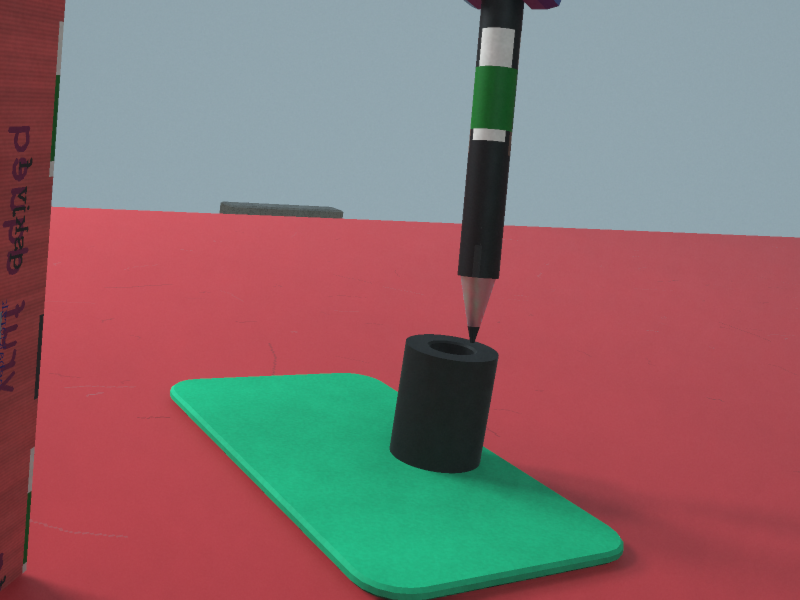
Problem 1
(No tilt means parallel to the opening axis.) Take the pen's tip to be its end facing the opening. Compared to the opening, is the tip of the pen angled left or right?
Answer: Right.
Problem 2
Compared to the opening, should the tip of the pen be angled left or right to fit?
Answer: Left.
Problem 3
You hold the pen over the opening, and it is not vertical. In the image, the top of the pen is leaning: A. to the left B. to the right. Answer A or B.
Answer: A
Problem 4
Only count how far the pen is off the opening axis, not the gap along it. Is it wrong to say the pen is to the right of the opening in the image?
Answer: No
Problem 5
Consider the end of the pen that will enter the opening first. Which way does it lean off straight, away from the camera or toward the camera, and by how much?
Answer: Toward the camera, 7°
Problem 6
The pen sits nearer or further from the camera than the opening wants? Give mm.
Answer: Further, 2.2 mm.
